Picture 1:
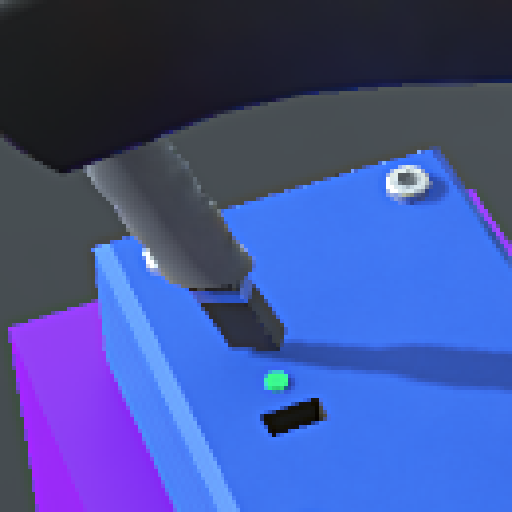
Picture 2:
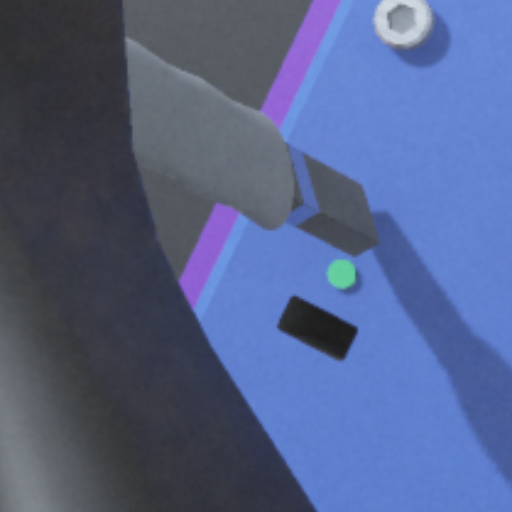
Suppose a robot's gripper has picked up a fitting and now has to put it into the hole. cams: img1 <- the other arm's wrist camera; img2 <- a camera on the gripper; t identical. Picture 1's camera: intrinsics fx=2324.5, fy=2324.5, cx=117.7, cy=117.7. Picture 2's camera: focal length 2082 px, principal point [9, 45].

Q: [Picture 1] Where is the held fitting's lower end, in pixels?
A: [259, 339]
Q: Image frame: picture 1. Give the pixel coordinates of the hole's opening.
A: [294, 416]
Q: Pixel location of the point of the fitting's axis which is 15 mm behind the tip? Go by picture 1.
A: [187, 240]
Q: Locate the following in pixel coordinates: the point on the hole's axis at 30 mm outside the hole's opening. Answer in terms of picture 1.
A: [283, 159]
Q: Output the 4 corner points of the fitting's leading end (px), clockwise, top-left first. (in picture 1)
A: [238, 328], [287, 329], [280, 350], [231, 349]
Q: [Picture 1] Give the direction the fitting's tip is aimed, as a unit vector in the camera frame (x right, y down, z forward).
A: [0.43, 0.61, 0.66]
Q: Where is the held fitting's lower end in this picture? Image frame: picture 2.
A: [359, 221]
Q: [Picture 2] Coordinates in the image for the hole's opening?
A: [317, 328]
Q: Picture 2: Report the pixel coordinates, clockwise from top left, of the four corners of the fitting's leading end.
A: [337, 199], [363, 184], [381, 244], [355, 258]
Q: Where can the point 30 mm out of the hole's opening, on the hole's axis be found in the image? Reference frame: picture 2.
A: [163, 287]
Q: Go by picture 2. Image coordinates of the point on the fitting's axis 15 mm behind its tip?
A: [226, 150]
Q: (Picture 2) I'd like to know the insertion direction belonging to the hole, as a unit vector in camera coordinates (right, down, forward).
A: [0.42, 0.20, 0.89]
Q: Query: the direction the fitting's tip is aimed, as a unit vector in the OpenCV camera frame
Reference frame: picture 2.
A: [0.67, 0.36, 0.65]
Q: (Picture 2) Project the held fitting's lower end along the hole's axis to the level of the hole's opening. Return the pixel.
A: [366, 224]
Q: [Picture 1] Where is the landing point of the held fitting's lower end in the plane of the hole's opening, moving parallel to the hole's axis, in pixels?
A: [260, 353]
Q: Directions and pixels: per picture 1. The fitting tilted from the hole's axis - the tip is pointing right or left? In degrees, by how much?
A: 21° right
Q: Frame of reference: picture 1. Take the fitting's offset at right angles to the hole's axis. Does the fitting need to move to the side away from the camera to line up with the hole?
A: No
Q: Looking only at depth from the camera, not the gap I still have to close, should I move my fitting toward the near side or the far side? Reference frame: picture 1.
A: Toward the near side.
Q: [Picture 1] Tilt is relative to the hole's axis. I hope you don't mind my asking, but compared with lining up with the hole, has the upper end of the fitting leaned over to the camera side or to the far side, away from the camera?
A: Camera side
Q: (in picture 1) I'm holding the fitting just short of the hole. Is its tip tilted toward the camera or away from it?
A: Away from the camera.
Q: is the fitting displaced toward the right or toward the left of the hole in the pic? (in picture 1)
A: toward the left
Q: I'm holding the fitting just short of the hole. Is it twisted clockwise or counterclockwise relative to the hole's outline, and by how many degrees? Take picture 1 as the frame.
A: Clockwise, 40 degrees.
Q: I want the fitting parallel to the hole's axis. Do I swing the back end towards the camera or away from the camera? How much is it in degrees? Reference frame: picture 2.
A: 22° towards
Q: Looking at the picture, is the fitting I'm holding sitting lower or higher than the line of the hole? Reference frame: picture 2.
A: higher
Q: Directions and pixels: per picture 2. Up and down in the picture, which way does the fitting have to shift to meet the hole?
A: Down
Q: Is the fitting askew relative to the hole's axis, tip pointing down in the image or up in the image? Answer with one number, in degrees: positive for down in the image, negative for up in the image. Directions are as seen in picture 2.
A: +4
